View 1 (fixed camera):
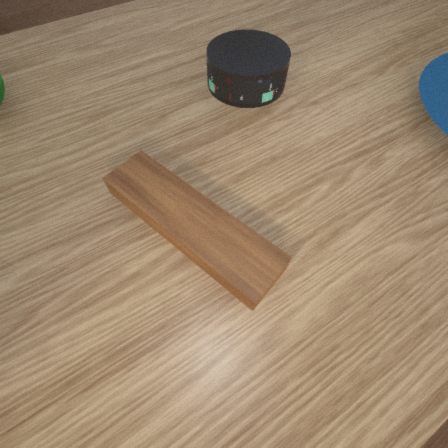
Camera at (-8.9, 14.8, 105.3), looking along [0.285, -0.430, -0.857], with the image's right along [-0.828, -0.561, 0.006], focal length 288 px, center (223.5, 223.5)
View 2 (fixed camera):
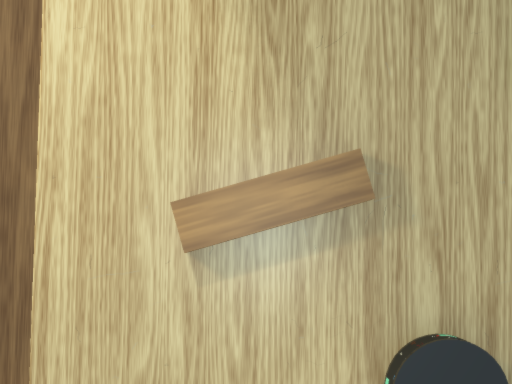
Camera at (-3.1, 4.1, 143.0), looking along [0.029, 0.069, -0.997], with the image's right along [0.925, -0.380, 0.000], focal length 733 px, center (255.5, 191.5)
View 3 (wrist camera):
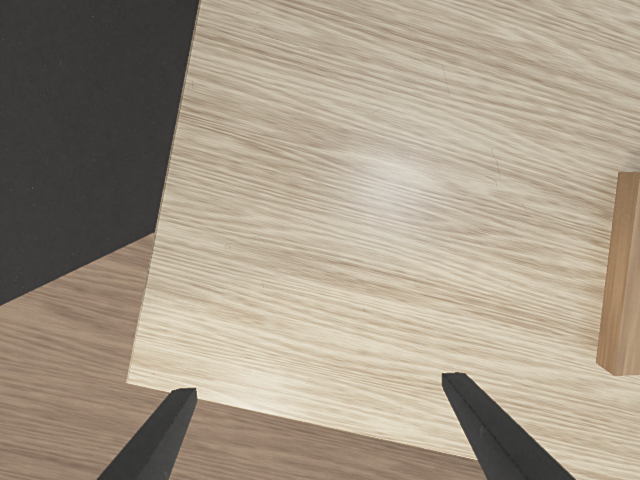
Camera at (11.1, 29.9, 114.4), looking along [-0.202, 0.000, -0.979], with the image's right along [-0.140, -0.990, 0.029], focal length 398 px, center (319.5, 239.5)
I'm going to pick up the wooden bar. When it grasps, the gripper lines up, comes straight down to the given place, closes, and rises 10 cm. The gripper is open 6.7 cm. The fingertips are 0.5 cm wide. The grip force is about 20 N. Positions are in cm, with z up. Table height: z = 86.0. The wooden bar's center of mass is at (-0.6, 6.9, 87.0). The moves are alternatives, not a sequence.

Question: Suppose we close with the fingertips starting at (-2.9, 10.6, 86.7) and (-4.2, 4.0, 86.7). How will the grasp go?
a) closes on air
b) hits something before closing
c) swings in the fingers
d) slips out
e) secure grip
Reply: e

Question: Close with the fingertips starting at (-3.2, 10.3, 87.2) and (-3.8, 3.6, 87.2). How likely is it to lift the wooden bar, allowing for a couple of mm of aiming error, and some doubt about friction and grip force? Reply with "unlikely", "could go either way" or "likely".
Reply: likely

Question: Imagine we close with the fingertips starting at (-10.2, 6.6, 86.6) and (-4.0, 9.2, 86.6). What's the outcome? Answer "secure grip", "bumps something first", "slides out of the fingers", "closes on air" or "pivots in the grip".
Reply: bumps something first

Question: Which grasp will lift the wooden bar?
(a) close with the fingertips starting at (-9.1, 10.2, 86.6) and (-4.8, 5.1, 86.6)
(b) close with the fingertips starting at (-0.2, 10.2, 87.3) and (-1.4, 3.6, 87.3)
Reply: (b)

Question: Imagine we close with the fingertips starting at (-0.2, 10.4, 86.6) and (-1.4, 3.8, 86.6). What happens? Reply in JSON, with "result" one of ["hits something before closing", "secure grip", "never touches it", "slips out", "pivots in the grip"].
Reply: {"result": "secure grip"}

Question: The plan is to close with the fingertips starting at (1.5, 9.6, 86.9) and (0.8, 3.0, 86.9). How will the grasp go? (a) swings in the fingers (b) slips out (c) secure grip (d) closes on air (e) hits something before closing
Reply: c

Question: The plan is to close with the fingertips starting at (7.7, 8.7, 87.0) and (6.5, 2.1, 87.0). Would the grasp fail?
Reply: Yes.

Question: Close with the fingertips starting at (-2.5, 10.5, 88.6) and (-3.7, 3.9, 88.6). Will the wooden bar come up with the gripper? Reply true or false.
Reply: false

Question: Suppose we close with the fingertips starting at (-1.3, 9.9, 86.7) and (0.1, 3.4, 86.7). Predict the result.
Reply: It's held firmly, and lifts cleanly.
